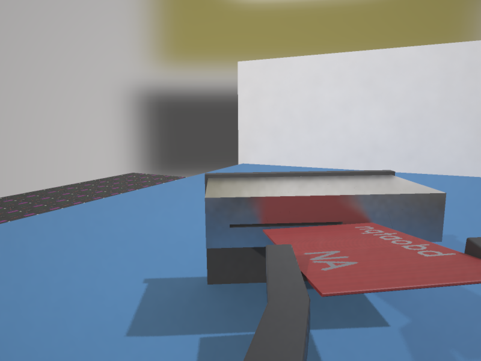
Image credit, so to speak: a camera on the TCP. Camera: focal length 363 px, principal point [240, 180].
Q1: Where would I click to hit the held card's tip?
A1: [318, 226]

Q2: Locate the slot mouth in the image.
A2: [286, 224]

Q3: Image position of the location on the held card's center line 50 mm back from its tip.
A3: [364, 251]

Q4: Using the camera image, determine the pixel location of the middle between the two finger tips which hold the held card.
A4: [378, 253]

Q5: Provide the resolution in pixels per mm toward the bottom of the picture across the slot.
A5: 2.0

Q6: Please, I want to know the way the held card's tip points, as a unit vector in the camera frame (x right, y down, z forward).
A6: [-0.10, -0.04, 0.99]

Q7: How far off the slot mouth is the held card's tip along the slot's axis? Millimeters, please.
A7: 1.4 mm

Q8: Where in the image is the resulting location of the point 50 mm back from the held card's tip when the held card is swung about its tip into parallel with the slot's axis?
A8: [357, 270]

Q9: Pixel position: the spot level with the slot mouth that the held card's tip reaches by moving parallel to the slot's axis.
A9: [317, 226]

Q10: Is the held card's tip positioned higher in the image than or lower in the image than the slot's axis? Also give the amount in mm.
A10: Lower, 0.9 mm

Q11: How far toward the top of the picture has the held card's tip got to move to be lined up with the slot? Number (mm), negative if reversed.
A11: 0.9

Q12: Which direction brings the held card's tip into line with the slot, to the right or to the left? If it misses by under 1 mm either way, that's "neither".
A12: Left

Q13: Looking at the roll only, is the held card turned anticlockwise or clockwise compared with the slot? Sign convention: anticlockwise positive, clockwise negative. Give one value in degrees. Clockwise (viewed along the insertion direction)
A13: 2

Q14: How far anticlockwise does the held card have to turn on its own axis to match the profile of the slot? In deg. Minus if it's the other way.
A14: -2

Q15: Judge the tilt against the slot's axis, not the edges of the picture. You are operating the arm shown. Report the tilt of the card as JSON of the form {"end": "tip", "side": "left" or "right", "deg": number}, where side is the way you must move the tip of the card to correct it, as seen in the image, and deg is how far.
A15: {"end": "tip", "side": "right", "deg": 2}

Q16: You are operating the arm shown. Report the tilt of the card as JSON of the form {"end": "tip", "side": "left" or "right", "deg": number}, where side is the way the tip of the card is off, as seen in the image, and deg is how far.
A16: {"end": "tip", "side": "left", "deg": 2}

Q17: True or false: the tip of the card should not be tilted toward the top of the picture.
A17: False
